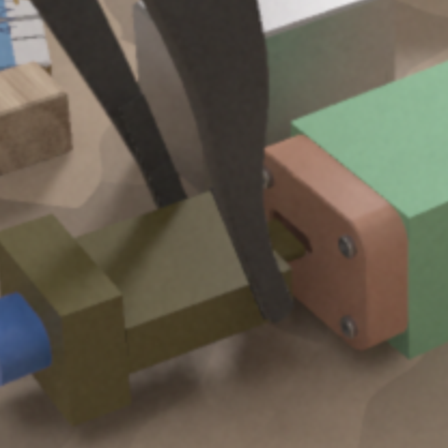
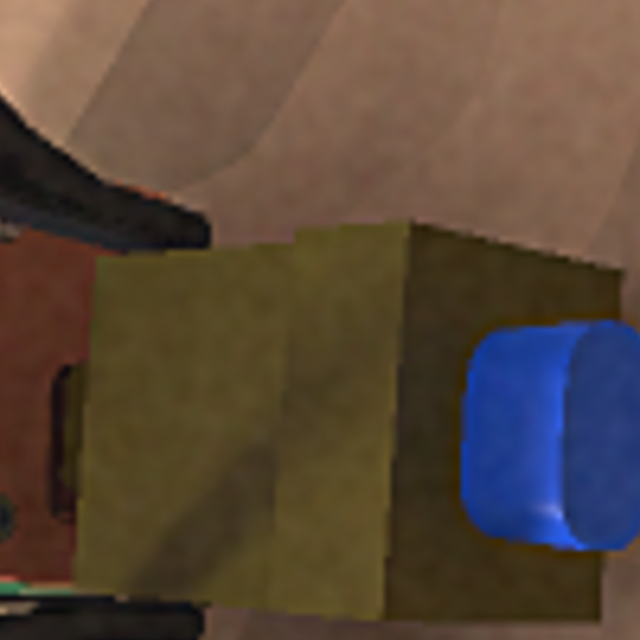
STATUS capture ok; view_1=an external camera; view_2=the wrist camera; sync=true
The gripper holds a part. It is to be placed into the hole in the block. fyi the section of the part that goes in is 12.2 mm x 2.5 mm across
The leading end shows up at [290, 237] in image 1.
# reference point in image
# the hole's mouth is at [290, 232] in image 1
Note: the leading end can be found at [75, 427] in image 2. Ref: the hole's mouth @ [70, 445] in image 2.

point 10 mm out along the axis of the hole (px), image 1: [246, 251]
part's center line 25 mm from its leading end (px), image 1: [172, 279]
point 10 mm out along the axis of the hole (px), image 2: [138, 438]
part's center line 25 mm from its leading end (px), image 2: [256, 429]
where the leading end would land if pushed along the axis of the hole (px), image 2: [68, 427]
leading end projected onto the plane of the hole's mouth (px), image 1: [294, 235]

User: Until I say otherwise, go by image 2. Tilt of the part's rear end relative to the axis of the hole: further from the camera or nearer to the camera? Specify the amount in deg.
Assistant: 1° nearer

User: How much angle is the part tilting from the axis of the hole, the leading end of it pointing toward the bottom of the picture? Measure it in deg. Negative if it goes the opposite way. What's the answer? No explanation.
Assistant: -4

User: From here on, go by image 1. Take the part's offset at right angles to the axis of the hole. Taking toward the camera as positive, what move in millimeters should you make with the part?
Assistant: -1.4 mm
